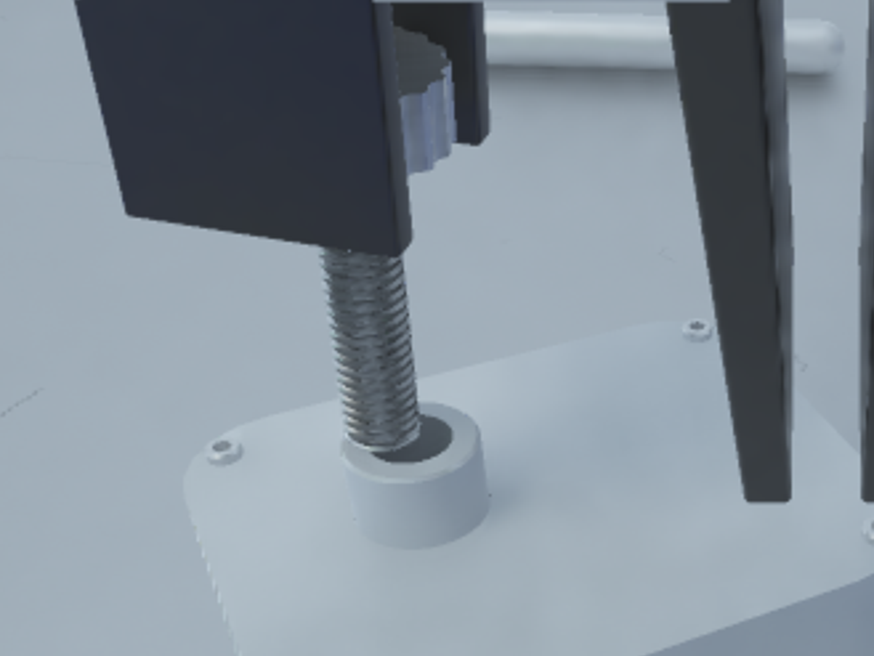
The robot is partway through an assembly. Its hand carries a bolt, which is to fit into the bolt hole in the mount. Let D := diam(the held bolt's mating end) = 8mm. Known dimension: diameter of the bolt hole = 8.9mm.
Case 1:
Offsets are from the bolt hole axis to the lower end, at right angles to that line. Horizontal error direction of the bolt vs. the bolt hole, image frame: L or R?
L
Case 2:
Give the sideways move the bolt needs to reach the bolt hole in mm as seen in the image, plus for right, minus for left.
+2.6 mm
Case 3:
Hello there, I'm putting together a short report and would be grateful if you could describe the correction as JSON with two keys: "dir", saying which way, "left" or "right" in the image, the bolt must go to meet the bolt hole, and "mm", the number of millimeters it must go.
{"dir": "right", "mm": 2.6}
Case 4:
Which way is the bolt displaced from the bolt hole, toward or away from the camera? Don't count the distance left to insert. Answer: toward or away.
away
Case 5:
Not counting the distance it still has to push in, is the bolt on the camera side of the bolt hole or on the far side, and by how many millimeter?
On the far side, 1.5 mm.
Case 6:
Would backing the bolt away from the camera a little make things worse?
Yes
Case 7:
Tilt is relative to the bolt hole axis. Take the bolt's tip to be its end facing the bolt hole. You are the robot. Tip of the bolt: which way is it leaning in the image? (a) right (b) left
b
